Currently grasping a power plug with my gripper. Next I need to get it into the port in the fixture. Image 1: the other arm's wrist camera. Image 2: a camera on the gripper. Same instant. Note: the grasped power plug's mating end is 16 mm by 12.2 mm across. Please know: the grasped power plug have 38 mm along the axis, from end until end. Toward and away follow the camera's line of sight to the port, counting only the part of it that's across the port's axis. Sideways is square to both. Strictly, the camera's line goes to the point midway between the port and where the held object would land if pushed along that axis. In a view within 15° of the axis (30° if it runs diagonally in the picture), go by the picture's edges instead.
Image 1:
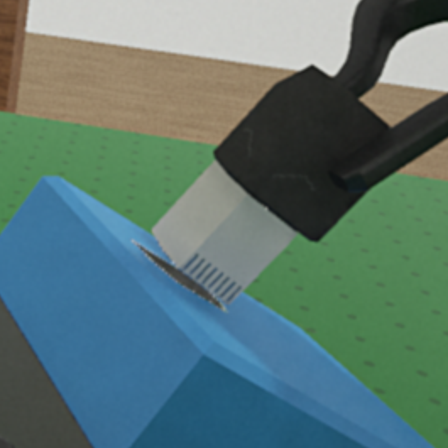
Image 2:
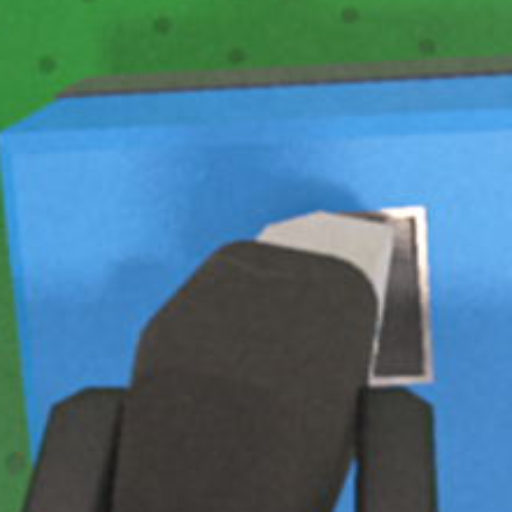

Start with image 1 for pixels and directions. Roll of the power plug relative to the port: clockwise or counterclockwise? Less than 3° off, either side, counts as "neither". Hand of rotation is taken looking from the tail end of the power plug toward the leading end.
Clockwise

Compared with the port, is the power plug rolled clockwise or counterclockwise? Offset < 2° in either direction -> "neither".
Clockwise

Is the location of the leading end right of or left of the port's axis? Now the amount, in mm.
Right, 0.6 mm

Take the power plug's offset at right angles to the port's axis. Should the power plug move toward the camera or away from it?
away

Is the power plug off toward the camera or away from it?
toward

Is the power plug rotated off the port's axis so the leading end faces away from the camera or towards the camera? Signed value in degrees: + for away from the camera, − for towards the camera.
5

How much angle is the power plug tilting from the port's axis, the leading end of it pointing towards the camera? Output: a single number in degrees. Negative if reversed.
-5
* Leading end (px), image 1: (193, 271)
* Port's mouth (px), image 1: (183, 278)
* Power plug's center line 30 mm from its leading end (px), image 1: (320, 136)
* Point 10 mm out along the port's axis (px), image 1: (218, 232)
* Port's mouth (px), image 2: (356, 299)
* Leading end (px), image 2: (321, 291)
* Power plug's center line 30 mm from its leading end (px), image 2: (236, 433)
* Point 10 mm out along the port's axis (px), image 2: (349, 335)
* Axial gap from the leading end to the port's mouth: 2.5 mm
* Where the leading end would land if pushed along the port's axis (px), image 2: (324, 283)
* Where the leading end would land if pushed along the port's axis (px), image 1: (184, 282)

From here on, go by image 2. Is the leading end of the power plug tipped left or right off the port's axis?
Right
